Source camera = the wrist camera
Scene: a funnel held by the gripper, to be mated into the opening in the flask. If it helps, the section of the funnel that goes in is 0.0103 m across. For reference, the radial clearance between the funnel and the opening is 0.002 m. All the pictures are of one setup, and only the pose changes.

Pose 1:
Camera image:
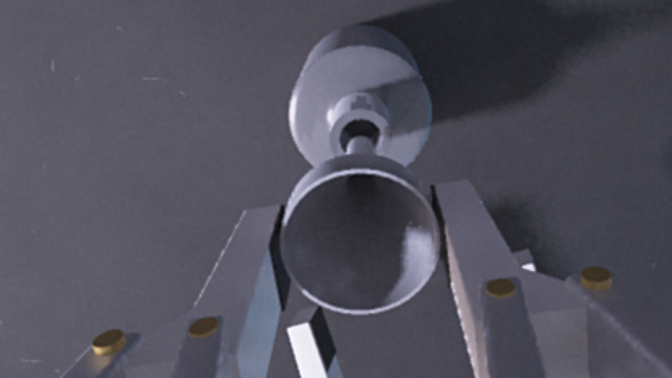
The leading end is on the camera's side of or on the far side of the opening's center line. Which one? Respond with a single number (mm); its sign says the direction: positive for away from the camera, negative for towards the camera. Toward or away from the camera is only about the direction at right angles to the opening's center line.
0.0
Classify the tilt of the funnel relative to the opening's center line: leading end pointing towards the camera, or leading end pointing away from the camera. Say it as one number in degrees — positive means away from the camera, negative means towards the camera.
0
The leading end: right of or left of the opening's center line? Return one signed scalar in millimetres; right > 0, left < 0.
0.0
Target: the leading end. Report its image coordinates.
(360, 148)
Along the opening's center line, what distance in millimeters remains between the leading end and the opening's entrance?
9.4 mm

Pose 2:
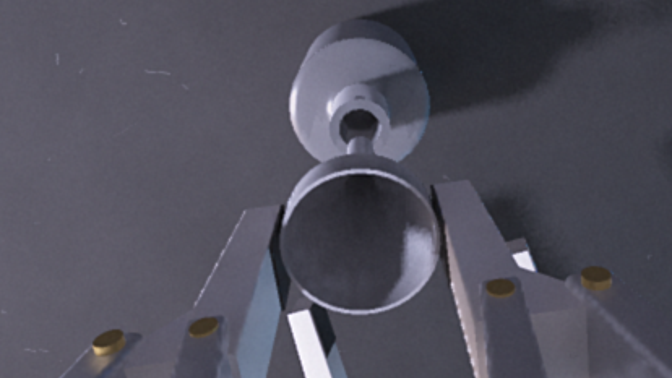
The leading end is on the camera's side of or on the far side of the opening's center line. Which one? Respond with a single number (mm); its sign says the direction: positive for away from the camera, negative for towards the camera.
1.9
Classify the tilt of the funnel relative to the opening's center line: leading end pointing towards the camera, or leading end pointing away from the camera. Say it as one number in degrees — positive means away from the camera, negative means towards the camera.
0
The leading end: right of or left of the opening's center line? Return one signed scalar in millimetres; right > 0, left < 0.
0.4
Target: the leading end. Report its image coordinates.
(360, 148)
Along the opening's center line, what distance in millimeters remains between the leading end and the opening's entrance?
14.9 mm

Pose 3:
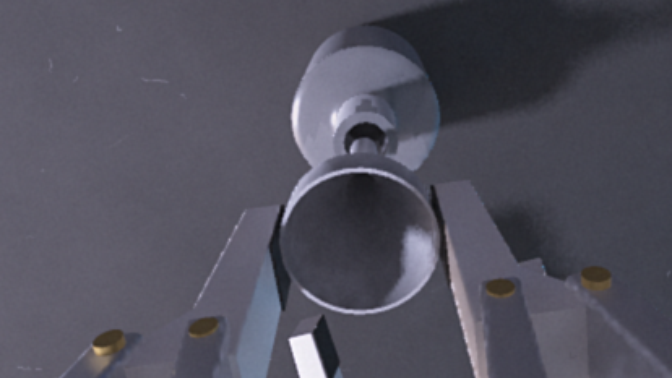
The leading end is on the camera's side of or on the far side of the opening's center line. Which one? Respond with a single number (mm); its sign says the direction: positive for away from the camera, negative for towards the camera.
1.8
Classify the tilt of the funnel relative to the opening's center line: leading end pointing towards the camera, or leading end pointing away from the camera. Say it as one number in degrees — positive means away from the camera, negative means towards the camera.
0
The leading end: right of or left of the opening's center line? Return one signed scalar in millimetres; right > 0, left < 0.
-0.5
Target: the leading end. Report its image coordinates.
(364, 150)
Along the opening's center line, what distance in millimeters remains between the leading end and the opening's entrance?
1.6 mm

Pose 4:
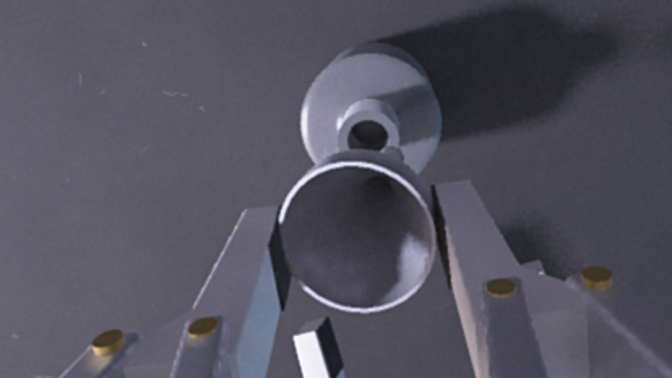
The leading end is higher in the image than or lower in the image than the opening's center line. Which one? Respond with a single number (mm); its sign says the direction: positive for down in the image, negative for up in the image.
3.0
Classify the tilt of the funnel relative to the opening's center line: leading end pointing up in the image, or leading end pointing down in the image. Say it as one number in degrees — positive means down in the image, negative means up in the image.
-1
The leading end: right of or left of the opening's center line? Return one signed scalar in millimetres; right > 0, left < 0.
7.8
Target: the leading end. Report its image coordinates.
(391, 158)
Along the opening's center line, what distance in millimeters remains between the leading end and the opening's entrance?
Hard to tell when looking along the axis: about 0 to 15 mm. A look from the side would help.

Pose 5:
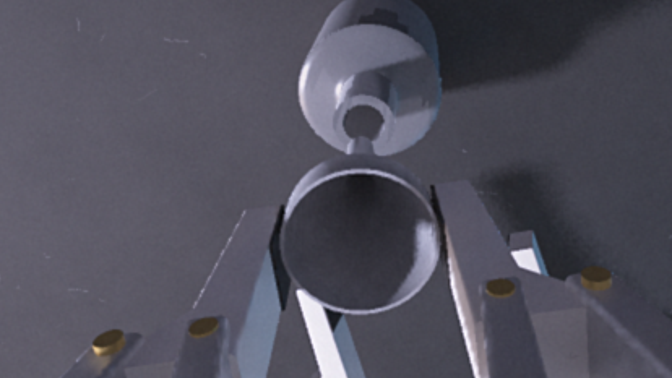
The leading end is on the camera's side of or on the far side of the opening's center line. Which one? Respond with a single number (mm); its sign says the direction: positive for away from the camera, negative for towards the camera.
2.8
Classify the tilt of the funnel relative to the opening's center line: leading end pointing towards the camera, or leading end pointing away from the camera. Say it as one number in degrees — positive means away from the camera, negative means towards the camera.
9
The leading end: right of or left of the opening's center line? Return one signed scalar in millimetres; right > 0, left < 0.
0.5
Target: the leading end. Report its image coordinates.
(360, 148)
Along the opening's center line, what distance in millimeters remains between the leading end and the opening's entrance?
12.4 mm

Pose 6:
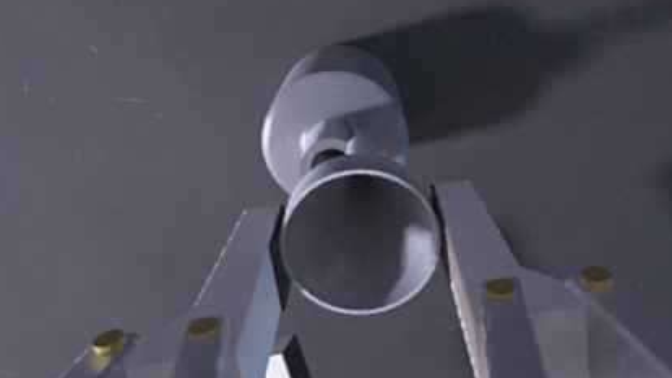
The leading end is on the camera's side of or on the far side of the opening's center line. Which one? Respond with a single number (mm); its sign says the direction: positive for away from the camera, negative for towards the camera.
-8.9
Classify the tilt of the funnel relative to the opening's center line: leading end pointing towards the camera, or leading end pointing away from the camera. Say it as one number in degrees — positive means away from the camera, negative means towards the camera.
-1
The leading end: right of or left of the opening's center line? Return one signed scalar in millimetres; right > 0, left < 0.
8.6
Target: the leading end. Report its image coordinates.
(360, 147)
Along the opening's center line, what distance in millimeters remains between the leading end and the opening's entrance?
2.6 mm

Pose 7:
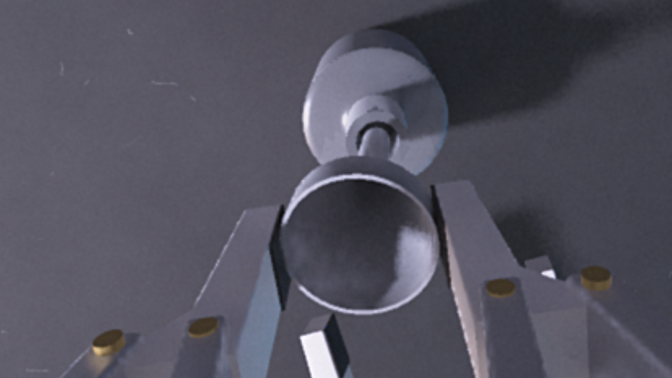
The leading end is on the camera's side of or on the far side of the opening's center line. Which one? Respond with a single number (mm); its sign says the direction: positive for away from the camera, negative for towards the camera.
-2.6
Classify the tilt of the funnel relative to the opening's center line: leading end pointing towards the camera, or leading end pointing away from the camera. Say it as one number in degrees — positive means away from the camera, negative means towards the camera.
-4
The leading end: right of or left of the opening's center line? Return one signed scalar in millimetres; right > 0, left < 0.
-0.3
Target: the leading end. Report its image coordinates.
(376, 139)
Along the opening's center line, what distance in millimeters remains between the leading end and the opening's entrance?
5.8 mm

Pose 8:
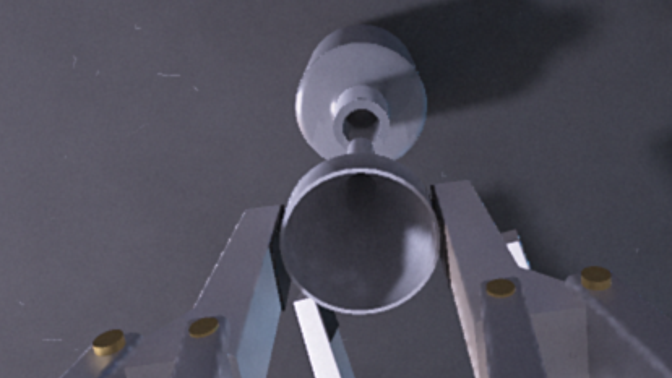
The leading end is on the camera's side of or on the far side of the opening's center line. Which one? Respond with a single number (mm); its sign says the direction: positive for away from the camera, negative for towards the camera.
-1.8
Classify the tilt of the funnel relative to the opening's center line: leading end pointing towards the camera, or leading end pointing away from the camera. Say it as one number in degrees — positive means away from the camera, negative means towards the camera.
0
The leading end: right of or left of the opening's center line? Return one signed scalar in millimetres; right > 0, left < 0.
-0.1
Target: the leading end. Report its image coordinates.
(361, 149)
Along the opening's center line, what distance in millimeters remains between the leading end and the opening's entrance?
29.7 mm
